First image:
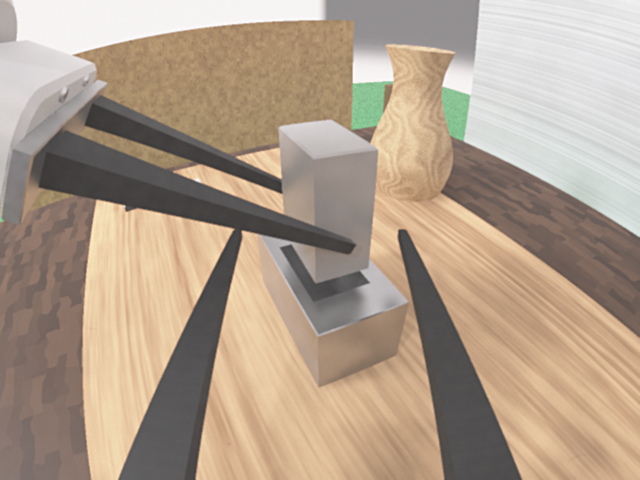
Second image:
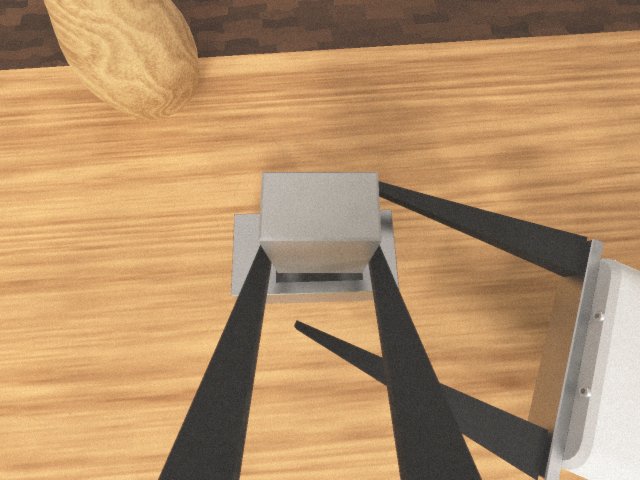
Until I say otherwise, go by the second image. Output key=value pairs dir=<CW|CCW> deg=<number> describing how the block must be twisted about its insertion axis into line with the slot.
dir=CCW deg=1.8
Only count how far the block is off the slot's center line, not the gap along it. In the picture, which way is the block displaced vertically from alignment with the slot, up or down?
Up
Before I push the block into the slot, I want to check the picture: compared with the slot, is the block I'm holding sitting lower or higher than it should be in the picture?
higher
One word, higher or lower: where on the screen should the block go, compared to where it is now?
lower
